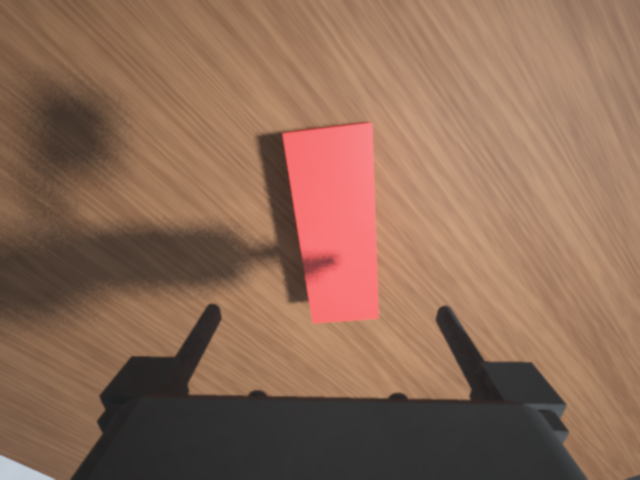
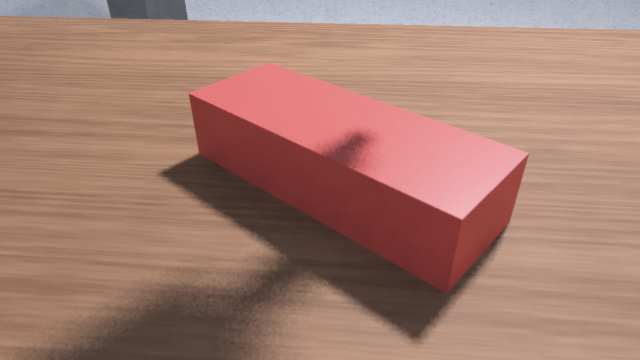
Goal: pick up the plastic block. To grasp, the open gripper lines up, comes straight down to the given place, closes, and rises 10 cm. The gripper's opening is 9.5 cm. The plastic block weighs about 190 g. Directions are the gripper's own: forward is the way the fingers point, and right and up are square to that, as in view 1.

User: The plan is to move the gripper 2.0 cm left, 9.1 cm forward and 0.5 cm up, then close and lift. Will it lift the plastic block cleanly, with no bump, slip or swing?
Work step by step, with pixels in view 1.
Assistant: Open fingertips: (236, 226) and (365, 226)
Their height above the table: 0.7 cm
Way in: a finger hits the plastic block at (370, 245).
Answer: No.

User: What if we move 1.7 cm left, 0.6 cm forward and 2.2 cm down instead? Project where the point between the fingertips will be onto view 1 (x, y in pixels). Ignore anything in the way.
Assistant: (293, 340)

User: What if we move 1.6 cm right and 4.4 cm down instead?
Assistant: (359, 383)

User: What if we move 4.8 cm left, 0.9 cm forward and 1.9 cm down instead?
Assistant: (232, 331)

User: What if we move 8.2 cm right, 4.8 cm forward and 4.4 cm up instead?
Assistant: (483, 188)
